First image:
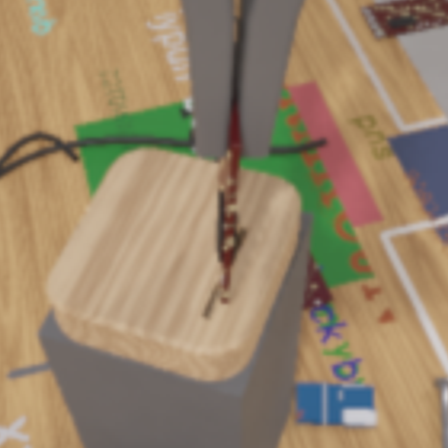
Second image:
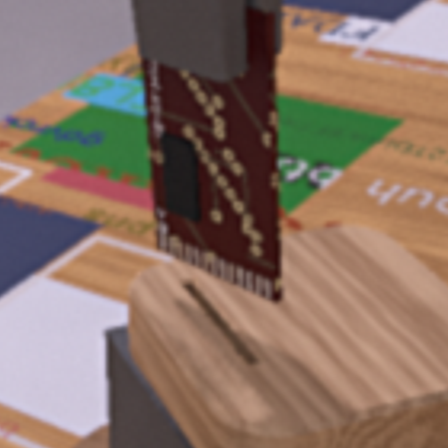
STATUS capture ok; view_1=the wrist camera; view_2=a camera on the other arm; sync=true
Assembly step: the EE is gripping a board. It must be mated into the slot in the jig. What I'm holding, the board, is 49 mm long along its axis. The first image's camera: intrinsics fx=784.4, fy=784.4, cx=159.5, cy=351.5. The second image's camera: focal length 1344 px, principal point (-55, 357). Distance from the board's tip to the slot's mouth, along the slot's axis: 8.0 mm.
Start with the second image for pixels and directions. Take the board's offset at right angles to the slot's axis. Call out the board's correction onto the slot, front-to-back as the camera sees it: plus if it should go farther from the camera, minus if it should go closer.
-1.5 mm
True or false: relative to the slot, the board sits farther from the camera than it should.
True
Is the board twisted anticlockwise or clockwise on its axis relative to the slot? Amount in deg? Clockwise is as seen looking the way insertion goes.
Anticlockwise, 22 deg
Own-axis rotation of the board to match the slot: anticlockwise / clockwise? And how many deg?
Clockwise, 22 deg
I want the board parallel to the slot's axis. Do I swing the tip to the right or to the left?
Left
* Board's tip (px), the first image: (222, 254)
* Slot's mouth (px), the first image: (225, 269)
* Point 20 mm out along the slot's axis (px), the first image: (223, 214)
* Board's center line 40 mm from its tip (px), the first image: (230, 124)
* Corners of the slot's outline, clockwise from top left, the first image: (240, 225), (248, 227), (209, 317), (200, 314)
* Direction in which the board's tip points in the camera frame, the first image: [0.03, 0.50, 0.87]
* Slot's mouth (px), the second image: (220, 318)
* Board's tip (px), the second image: (217, 274)
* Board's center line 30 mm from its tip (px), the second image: (207, 112)
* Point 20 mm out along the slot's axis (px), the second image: (222, 215)
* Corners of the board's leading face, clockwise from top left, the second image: (157, 250), (163, 246), (282, 300), (275, 304)
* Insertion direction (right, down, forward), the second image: [0.10, 0.83, 0.55]
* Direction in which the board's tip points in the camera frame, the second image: [0.16, 0.82, 0.55]
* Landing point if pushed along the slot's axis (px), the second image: (216, 314)
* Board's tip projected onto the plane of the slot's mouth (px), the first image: (222, 274)
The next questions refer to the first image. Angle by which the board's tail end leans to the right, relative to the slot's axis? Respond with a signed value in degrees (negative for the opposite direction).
+3
